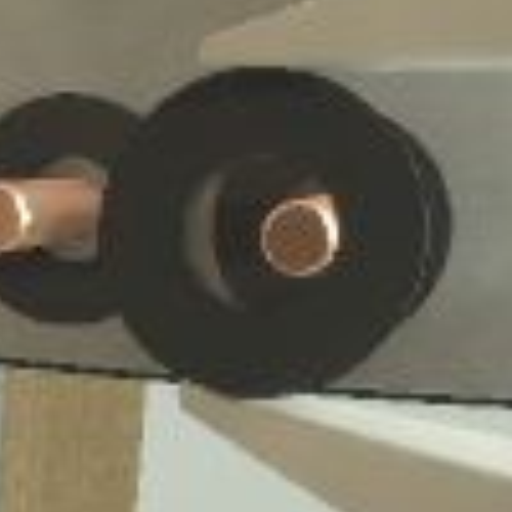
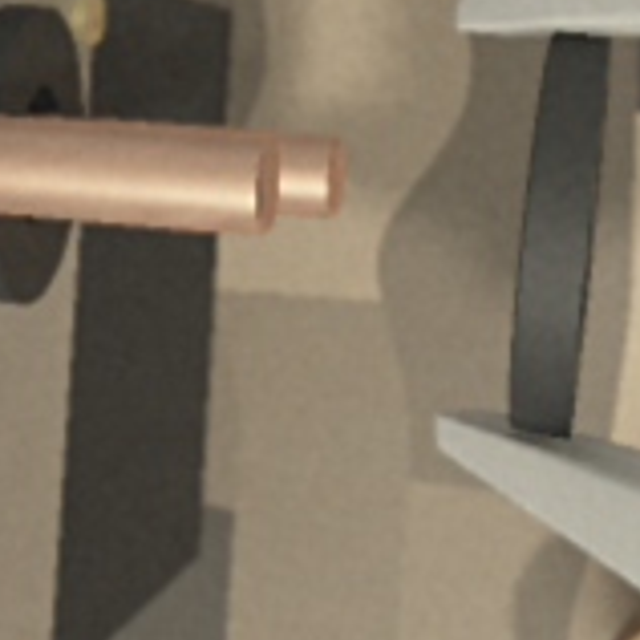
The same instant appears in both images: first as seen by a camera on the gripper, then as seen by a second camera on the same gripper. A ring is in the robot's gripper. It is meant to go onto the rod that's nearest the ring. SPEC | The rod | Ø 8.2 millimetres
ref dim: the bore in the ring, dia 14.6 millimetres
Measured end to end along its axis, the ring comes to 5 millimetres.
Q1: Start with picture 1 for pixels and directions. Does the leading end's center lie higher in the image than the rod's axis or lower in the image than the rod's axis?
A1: Higher
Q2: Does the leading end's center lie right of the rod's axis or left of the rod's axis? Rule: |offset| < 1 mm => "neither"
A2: neither
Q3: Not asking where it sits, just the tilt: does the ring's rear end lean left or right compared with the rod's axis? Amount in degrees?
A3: 0 degrees
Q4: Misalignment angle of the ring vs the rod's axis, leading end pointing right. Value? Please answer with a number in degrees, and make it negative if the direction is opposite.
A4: 0
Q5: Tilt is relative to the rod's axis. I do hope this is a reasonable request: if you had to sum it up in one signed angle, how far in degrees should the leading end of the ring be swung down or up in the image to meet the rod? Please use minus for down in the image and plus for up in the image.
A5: +3°
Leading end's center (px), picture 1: (266, 232)
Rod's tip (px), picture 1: (298, 238)
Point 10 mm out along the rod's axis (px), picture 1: (285, 243)
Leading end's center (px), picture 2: (532, 226)
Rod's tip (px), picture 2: (272, 186)
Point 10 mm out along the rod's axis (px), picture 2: (394, 195)
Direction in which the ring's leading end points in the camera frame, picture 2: [-0.95, -0.10, 0.30]
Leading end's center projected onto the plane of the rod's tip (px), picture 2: (271, 205)
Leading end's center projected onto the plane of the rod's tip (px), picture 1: (295, 223)
